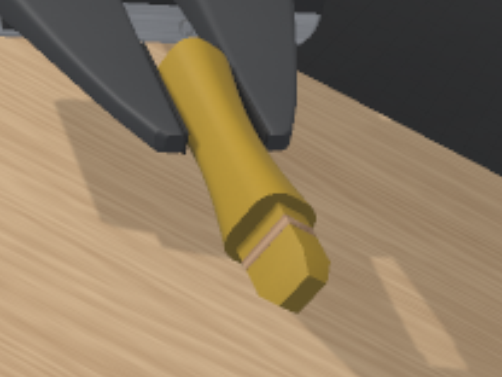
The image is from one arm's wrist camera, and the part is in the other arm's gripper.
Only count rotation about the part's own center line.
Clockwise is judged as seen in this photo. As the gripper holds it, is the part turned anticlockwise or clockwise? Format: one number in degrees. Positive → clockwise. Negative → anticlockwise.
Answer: 29
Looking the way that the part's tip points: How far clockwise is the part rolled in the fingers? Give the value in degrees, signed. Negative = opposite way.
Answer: -29
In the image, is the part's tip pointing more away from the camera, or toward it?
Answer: toward
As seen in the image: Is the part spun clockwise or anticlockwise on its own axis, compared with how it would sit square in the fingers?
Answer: clockwise
